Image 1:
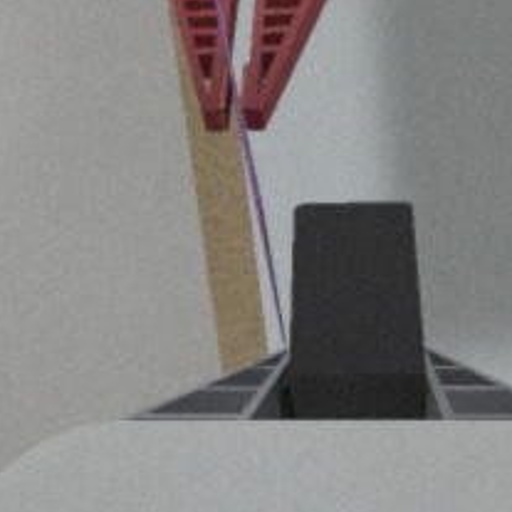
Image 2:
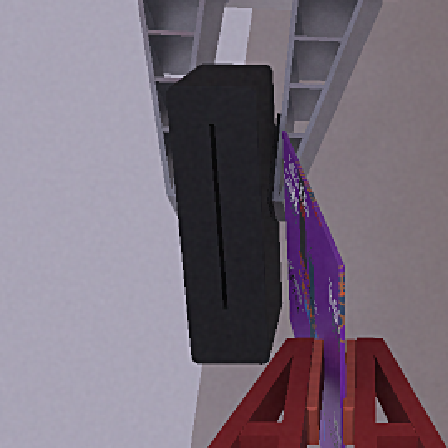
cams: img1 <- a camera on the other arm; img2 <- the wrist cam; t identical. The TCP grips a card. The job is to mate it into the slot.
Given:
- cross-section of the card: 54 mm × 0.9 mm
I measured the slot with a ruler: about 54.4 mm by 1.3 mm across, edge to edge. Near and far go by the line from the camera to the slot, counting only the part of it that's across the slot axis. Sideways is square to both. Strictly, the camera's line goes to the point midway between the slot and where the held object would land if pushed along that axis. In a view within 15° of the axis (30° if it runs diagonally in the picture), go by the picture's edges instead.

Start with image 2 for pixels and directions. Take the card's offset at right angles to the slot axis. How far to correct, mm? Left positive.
18.0 mm

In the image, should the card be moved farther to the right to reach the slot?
No

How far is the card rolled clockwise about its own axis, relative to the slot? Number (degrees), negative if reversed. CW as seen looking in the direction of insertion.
0

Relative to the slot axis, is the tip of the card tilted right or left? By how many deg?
11° left

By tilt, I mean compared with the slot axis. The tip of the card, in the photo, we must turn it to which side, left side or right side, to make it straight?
right

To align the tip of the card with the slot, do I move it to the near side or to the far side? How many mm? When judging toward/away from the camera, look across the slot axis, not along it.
8.2 mm to the far side

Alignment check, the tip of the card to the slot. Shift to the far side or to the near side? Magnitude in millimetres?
8.2 mm to the far side
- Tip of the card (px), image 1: (275, 288)
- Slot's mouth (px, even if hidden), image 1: (354, 310)
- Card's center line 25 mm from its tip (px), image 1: (260, 216)
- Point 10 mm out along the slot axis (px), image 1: (353, 278)
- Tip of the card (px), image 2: (287, 229)
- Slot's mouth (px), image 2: (219, 221)
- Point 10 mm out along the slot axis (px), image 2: (212, 234)
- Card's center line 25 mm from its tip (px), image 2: (299, 266)
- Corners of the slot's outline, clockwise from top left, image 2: (209, 128), (214, 128), (227, 306), (223, 306)
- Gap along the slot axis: 7.0 mm
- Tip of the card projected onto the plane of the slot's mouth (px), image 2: (290, 220)
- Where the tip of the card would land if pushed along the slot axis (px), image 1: (274, 311)

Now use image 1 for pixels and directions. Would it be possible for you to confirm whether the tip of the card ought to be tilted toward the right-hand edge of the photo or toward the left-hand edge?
It ought to be tilted toward the left-hand edge.

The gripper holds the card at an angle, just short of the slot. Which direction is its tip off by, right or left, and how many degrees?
Right, 12 degrees
